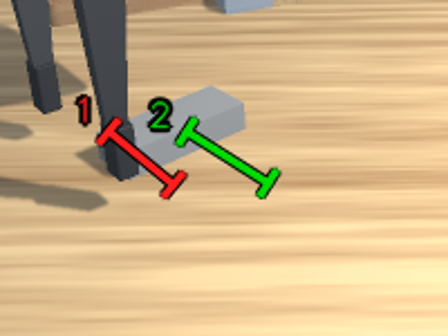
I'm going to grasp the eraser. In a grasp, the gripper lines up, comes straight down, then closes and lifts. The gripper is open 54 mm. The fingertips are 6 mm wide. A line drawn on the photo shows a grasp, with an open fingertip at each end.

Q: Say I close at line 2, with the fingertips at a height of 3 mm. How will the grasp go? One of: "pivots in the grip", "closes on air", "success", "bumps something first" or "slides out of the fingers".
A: bumps something first
